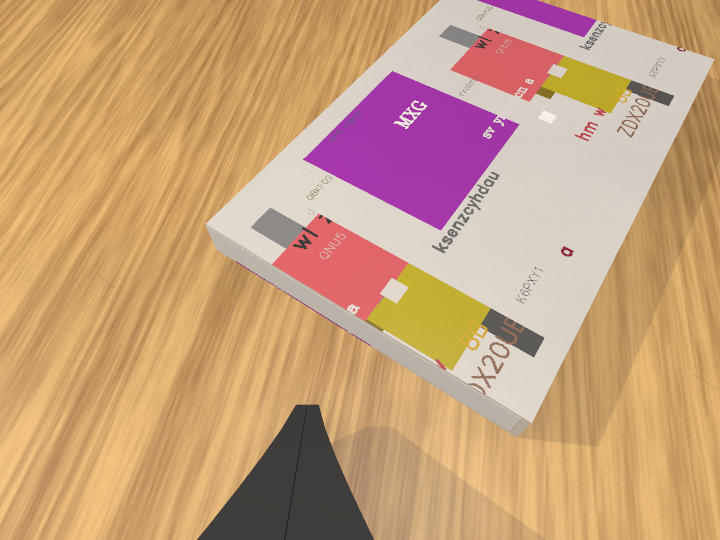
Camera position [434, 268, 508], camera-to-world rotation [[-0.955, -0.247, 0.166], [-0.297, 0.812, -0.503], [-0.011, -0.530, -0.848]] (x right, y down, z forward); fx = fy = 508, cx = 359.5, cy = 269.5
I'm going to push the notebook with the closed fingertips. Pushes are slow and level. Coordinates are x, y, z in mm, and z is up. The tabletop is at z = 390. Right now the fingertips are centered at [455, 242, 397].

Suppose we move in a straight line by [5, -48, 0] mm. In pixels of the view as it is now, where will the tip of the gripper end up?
[355, 242]

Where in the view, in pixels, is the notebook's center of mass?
[484, 147]

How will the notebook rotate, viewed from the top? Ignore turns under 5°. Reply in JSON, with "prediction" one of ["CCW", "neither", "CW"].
{"prediction": "CW"}
